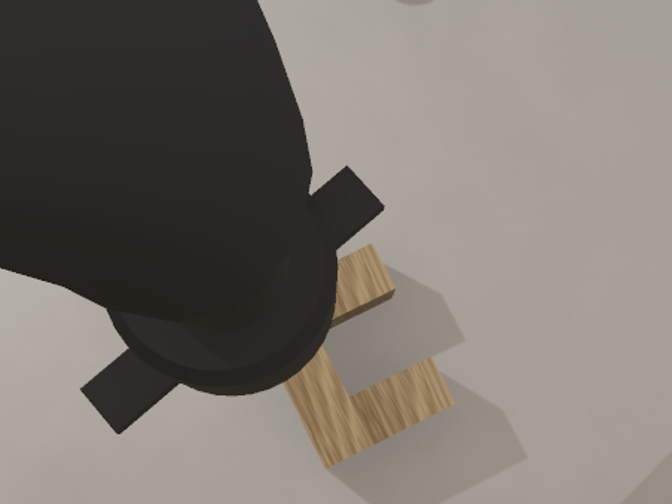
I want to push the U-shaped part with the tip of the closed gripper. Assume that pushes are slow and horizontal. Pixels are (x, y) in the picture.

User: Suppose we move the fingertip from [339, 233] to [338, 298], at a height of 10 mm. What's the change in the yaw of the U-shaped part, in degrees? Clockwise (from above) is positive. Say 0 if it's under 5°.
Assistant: 0
